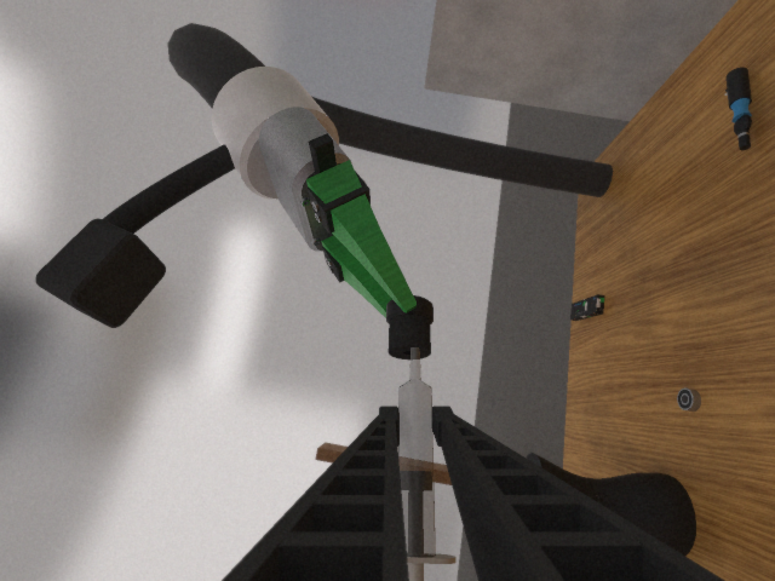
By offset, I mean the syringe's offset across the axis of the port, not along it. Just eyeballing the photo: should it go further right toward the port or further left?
It should go further left.

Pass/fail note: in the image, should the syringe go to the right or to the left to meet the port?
To the left

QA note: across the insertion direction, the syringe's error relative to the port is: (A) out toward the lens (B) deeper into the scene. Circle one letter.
A
